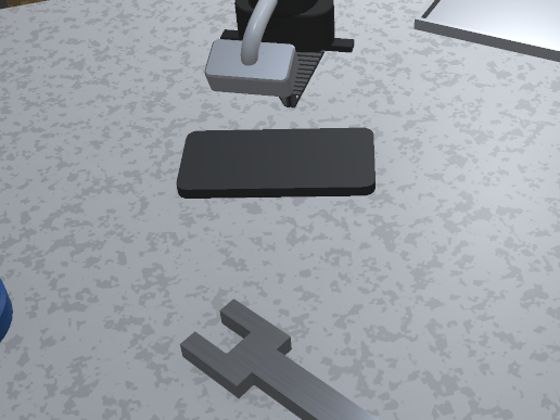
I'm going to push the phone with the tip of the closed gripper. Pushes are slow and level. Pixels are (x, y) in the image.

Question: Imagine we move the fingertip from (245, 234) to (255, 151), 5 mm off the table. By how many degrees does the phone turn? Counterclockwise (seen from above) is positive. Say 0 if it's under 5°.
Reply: -32
